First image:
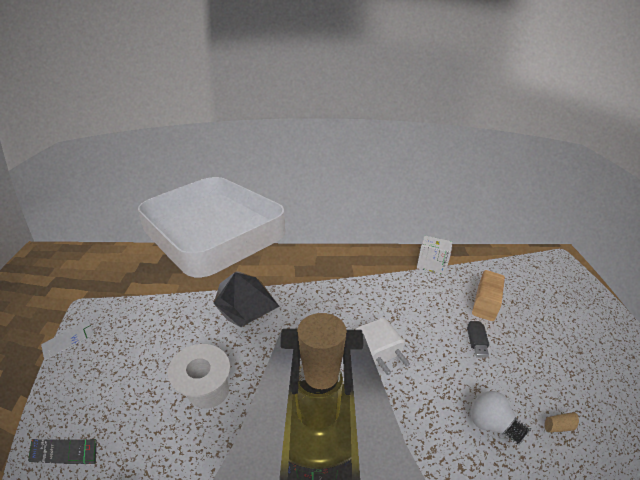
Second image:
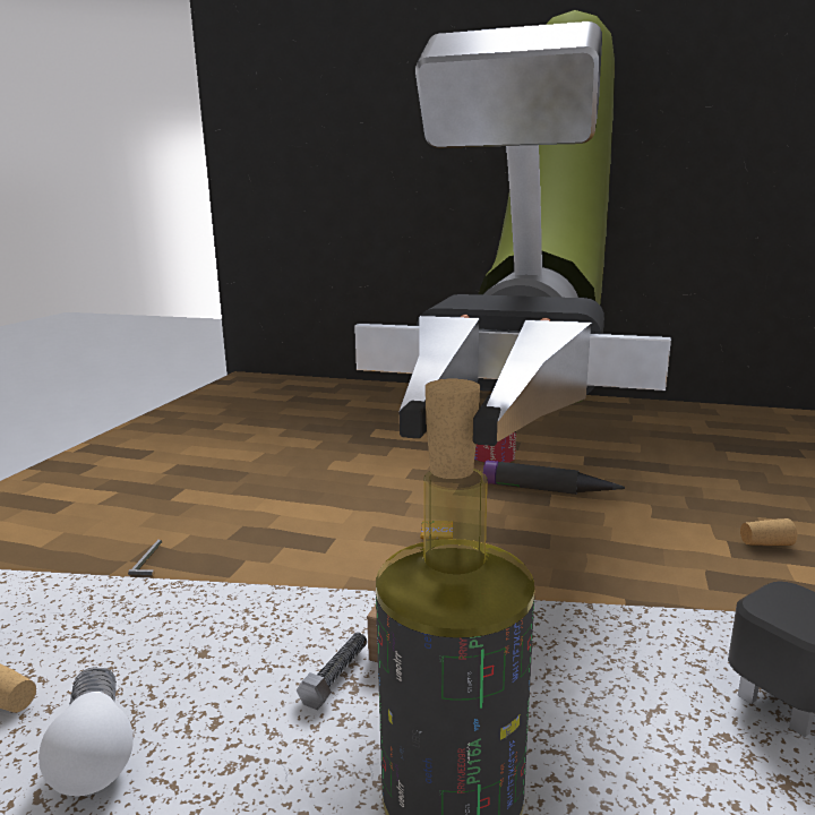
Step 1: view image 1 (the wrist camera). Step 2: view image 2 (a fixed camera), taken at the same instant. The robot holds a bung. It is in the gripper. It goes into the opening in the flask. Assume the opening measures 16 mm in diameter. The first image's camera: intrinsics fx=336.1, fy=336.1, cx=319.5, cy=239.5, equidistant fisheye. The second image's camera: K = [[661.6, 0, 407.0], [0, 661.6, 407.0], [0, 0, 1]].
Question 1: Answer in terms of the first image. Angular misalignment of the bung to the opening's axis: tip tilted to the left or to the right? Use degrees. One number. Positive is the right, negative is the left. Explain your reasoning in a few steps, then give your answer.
Tip at (321, 375)
20 mm back along its center line: (321, 343)
If it were straight, that would be at (321, 343)
The difference has a component of 0.0 px to the left
At about 2.88 px/mm, that's 0.0 / 2.88 = 0.0 mm
Its back end leans asin(0.0 / 20) = 0° that way
Answer: 0
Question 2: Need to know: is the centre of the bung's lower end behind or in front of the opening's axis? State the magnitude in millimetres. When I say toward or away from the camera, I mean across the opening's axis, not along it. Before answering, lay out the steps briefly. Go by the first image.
The first image: tip at (321, 375), opening at (318, 377)
The second image: tip at (451, 470), opening at (455, 477)
Let g be the gap along the axis, d the offset away from the first image's camera, and s the offset to the right in the first image
s ≈ 1.3 mm
In the first image it looks 0.8 mm out along the axis: 0.56 g + 0.83 d - 0.01 s = 0.8
In the second image it looks 2.2 mm out along the axis: 0.92 g - 0.39 d + 0.09 s = 2.2
Solving: g = 2.1 mm, d = -0.4 mm
Answer: In front, 0.4 mm
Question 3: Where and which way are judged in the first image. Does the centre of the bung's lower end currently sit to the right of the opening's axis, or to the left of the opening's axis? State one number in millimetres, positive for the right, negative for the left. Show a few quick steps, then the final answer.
Tip at (321, 375), opening at (318, 377)
Gap along the axis ≈ 2.1 mm
Pushed straight in, it lands at (321, 378)
Its miss has a component of 3.2 px to the right
Scale that way ≈ 2.53 px/mm
Offset = 3.2 / 2.53 = 1.3 mm
Answer: 1.3
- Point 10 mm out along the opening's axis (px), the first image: (318, 362)
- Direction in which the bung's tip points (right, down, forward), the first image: [0.00, 0.84, 0.54]
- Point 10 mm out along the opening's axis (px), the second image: (455, 447)
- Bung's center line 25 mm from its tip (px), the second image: (452, 392)
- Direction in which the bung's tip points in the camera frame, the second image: [0.01, 0.95, 0.30]
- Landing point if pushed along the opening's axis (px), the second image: (451, 476)
